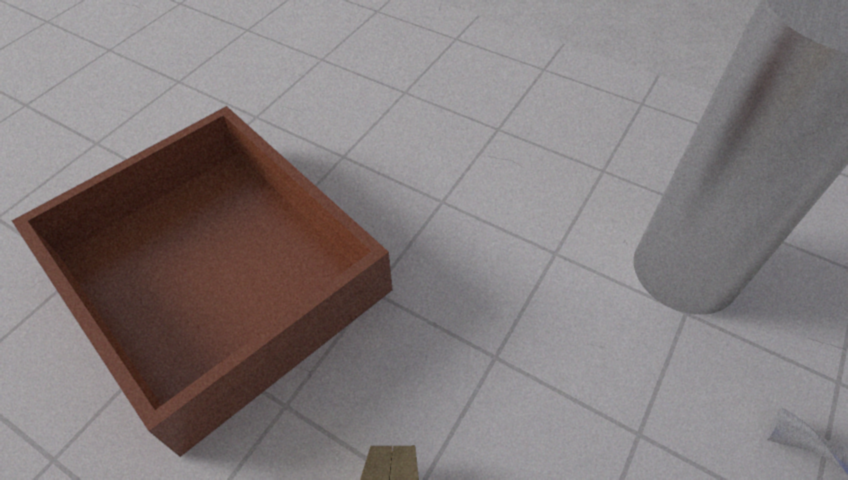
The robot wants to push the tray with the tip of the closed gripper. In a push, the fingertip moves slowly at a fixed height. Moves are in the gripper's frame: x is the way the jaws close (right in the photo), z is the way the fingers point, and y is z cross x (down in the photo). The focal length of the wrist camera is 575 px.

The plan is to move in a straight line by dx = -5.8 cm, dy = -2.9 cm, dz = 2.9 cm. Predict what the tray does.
It slides, and turns clockwise by about 10° (seen from above).

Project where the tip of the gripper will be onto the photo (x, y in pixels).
(220, 337)

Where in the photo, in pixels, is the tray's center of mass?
(210, 262)

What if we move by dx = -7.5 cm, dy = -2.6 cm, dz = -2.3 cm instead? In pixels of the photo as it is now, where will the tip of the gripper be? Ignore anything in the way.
(75, 417)
